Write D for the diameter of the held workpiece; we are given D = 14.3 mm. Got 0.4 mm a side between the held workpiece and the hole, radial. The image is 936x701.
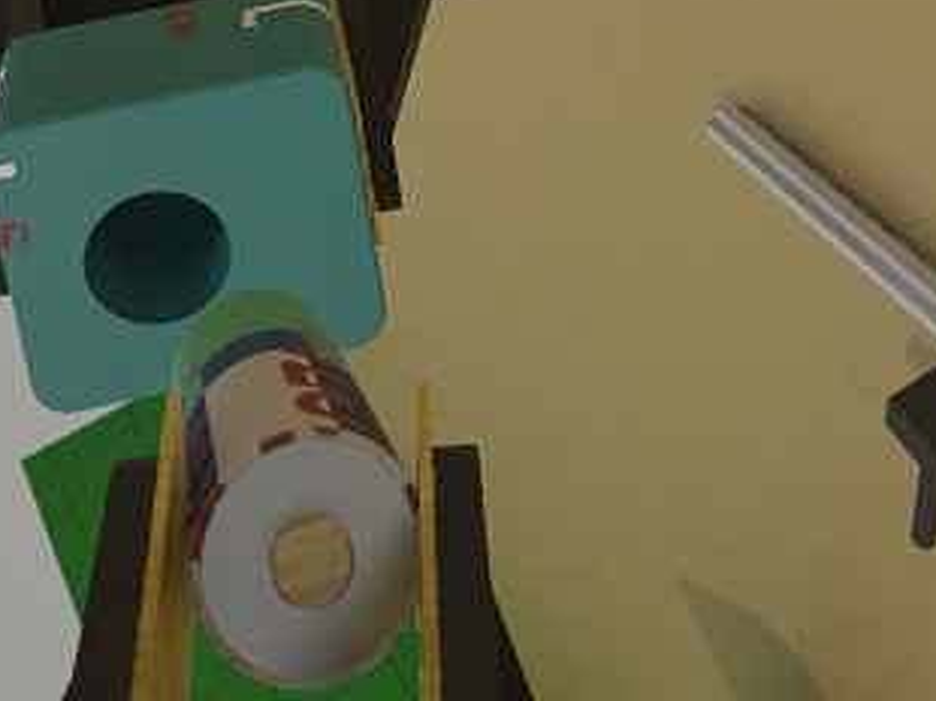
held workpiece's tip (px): (255, 376)
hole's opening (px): (157, 258)
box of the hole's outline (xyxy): [83, 191, 231, 324]
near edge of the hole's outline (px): (155, 191)
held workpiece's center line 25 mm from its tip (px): (278, 450)
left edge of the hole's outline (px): (83, 265)
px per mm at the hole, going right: 9.9
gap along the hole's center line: 31.1 mm
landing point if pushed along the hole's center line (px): (241, 189)
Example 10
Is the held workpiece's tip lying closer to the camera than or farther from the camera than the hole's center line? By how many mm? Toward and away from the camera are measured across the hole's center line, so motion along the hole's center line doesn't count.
6.9 mm closer
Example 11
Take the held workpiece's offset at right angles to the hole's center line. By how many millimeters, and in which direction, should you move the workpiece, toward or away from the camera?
6.9 mm away from the camera
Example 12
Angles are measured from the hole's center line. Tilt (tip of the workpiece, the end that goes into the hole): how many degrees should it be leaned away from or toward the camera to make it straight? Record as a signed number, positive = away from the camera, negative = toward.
-23°
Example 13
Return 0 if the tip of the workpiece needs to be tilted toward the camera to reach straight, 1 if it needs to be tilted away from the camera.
0
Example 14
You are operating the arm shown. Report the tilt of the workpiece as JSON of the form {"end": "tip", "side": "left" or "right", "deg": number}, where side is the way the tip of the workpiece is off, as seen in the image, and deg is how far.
{"end": "tip", "side": "left", "deg": 2}
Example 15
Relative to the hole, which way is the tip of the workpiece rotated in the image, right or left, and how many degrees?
Left, 2 degrees
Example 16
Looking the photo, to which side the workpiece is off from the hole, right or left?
Right
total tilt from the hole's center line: 23 deg
